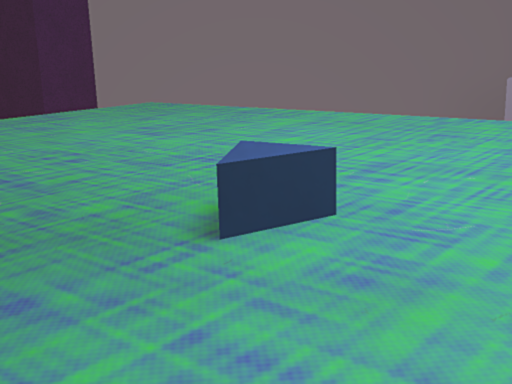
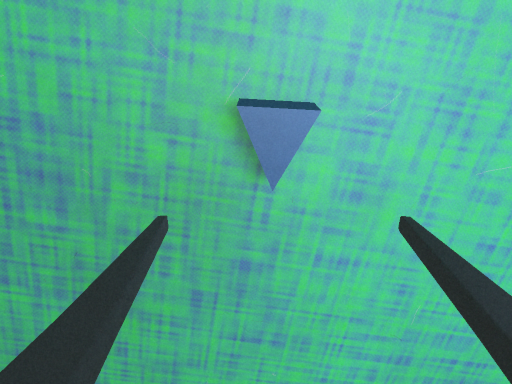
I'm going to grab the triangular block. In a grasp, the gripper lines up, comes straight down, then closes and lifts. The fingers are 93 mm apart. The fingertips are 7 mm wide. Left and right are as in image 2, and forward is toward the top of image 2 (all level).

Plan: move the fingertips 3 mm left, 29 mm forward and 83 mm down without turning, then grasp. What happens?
It's held firmly, and lifts cleanly.

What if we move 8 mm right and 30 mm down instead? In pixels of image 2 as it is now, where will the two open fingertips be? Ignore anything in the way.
(200, 192) and (392, 192)

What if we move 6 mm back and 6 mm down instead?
(172, 227) and (392, 228)
